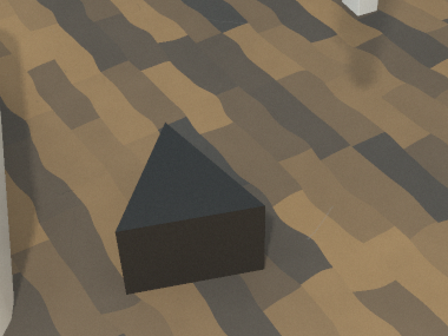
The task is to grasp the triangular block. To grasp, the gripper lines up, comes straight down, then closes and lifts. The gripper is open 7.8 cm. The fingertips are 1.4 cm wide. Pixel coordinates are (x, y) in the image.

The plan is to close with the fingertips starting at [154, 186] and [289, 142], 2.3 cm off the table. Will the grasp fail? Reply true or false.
true
